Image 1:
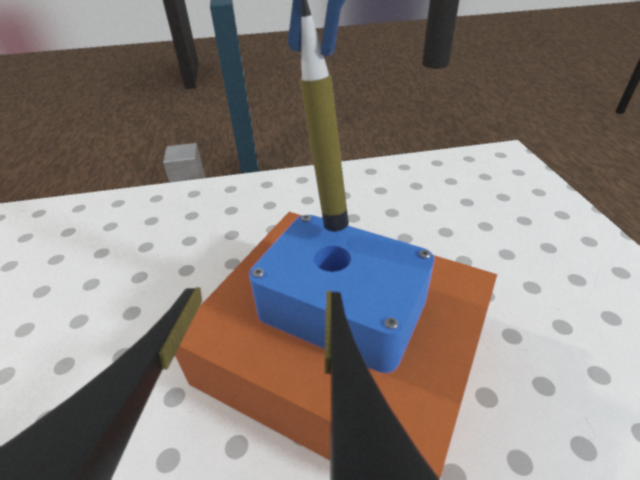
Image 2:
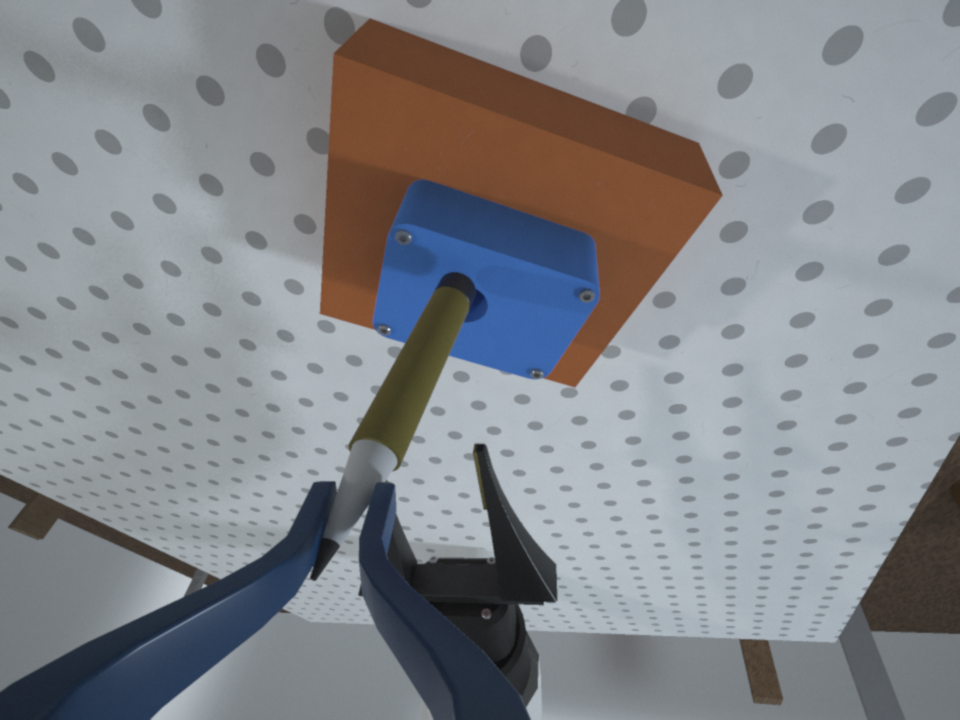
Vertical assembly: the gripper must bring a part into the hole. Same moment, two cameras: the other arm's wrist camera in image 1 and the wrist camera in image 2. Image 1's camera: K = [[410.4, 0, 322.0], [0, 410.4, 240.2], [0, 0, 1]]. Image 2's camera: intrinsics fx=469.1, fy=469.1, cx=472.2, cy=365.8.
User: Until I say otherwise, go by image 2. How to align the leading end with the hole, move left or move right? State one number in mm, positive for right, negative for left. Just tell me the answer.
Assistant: 3

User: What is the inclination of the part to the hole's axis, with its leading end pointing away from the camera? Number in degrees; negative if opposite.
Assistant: 4

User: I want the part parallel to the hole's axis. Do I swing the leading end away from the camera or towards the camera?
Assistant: towards
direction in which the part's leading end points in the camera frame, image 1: [0.14, 0.82, 0.56]
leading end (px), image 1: (336, 225)
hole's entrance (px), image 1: (332, 258)
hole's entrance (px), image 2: (463, 304)
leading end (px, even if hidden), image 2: (458, 287)
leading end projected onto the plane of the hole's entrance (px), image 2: (461, 271)
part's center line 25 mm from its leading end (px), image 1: (330, 183)
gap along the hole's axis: 9 mm

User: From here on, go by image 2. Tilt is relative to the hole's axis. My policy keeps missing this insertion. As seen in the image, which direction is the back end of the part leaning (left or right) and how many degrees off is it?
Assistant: Left, 8 degrees

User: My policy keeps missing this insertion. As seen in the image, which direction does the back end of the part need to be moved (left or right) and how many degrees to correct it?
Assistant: Right, 8 degrees

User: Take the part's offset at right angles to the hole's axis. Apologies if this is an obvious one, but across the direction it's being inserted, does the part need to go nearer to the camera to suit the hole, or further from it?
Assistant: further

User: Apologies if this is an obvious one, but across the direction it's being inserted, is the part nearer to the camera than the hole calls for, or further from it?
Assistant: nearer
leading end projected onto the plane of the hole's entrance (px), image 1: (336, 238)
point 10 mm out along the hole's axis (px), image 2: (460, 321)
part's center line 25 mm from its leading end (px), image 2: (437, 329)

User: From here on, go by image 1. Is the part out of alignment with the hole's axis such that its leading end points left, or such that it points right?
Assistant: right

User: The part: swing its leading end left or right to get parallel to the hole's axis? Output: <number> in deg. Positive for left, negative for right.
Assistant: 6

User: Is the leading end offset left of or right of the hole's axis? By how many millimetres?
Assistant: 2 mm right
